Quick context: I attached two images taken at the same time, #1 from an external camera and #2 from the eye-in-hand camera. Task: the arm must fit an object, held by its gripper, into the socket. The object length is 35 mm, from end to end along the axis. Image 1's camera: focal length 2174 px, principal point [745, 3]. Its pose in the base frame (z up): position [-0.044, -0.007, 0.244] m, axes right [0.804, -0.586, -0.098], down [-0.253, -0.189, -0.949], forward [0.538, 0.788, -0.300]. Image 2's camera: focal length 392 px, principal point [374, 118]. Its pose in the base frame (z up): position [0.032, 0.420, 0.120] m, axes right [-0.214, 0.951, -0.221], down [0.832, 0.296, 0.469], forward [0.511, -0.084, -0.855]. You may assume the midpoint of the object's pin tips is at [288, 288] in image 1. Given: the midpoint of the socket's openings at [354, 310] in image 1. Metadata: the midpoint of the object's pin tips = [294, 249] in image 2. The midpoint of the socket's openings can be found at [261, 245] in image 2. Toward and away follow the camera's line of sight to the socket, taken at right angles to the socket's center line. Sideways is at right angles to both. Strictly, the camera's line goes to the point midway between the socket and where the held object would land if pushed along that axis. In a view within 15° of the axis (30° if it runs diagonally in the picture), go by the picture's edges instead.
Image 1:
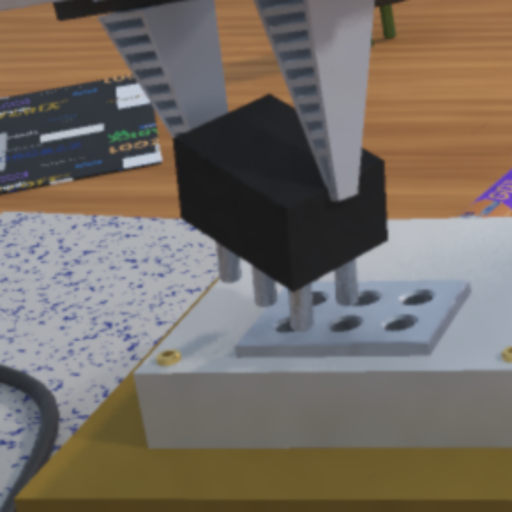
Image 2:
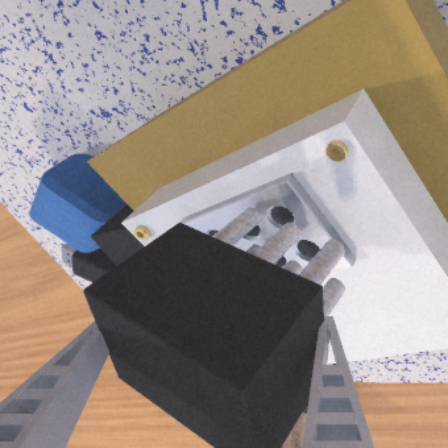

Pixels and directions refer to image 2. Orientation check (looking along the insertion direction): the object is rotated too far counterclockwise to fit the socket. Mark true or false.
False

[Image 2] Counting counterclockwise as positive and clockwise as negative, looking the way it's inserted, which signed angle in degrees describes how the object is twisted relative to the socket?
-32°

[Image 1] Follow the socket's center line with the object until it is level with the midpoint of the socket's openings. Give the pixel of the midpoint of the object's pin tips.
[292, 310]

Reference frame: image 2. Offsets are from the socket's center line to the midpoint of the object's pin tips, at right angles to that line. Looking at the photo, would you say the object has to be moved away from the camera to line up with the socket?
Yes

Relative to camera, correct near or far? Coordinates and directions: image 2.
Far

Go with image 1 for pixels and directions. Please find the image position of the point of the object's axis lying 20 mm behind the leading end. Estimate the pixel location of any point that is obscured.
[282, 210]

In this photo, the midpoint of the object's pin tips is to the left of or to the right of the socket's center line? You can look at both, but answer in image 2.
Right

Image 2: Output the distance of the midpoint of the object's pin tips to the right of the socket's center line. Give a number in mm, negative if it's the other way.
7.8

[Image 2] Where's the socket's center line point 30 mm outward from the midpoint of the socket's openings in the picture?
[193, 354]

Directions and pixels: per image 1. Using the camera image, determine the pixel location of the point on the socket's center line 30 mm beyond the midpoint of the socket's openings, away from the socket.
[332, 179]

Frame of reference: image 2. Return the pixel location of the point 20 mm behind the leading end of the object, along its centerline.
[234, 313]

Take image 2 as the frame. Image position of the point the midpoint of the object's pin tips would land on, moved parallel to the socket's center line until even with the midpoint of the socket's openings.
[302, 234]

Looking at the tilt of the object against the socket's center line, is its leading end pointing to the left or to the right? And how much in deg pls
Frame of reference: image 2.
14 deg right

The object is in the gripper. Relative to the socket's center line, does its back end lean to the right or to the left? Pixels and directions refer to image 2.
Left

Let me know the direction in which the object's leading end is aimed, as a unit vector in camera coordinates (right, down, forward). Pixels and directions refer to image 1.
[-0.04, 0.87, 0.49]

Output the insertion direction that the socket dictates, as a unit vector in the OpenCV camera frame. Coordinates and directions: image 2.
[0.22, -0.47, 0.86]

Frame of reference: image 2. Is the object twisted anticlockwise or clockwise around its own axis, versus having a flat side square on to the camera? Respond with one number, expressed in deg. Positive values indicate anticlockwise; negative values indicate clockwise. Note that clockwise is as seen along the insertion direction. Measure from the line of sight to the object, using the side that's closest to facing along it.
34

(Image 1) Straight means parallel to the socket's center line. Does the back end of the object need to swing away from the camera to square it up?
Yes

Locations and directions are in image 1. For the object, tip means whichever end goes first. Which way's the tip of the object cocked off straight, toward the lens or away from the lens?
Away

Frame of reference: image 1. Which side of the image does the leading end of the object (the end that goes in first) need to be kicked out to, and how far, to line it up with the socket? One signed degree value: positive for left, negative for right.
-5°

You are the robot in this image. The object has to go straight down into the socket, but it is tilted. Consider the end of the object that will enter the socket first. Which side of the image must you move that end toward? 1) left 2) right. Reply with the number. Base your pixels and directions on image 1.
2
